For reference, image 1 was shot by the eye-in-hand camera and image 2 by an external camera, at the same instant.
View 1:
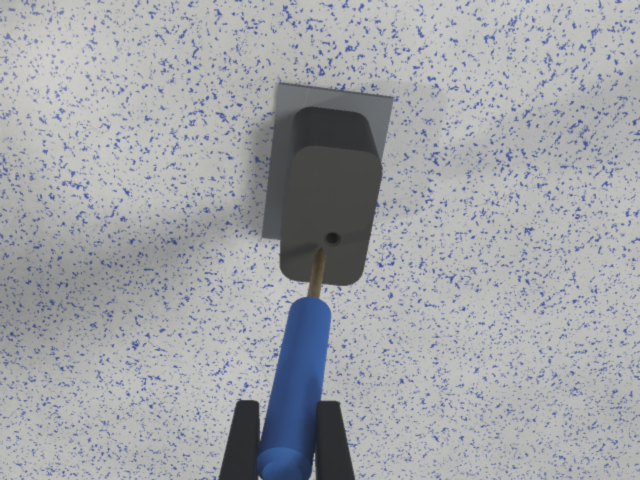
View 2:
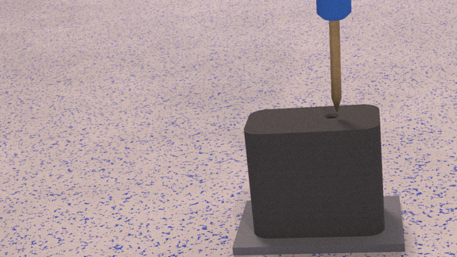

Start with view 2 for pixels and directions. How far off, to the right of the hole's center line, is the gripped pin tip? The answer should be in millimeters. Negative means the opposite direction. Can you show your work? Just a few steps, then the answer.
Leading end at [336, 111], hole at [331, 116]
Gap along the axis ≈ 2.9 mm
Pushed straight in, it lands at [337, 118]
Its miss has a component of 5.7 px to the right
Scale that way ≈ 2.56 px/mm
Offset = 5.7 / 2.56 = 2.2 mm
Answer: 2.2

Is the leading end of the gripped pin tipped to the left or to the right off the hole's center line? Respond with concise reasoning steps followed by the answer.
Leading end at [336, 111]
30 mm back along its center line: [334, 39]
If it were straight, that would be at [332, 36]
The difference has a component of 2.3 px to the right
At about 2.68 px/mm, that's 2.3 / 2.68 = 0.9 mm
Its back end leans asin(0.9 / 30) = 2° that way, so its leading end points to the left
Answer: left

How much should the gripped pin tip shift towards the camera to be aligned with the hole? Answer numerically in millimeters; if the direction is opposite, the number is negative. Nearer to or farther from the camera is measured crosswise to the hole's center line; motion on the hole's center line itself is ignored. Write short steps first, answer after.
View 2: leading end at [336, 111], hole at [331, 116]
View 1: leading end at [321, 248], hole at [332, 239]
Let g be the gap along the axis, d the offset away from view 2's camera, and s the offset to the right in view 2
s ≈ 2.2 mm
In view 2 it looks 1.6 mm out along the axis: 0.95 g + 0.32 d = 1.6
In view 1 it looks -4.0 mm across the axis (right is positive): 0.98 d - 0.19 s = -4.0
Solving: g = 2.9 mm, d = -3.7 mm
Answer: -3.7

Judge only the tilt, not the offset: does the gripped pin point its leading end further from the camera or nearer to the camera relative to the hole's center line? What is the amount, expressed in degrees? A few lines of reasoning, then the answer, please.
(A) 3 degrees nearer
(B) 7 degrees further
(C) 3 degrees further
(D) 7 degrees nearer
If it were straight, the gripped pin would be seen about 72° from end-on
It's seen about 65° from end-on
Its back end leans 72 - 65 = 7° nearer to the camera, so its leading end points further from the camera
Answer: B
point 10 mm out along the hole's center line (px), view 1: [333, 252]
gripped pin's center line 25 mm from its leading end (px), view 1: [315, 286]
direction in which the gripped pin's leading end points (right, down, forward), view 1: [0.10, -0.48, 0.87]
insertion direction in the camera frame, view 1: [-0.02, -0.46, 0.89]
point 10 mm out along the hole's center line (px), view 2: [329, 91]
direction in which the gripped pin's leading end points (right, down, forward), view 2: [0.08, 0.90, 0.43]
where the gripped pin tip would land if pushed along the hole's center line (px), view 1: [321, 244]

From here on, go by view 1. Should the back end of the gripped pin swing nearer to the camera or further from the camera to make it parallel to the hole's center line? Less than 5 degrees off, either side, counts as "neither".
neither
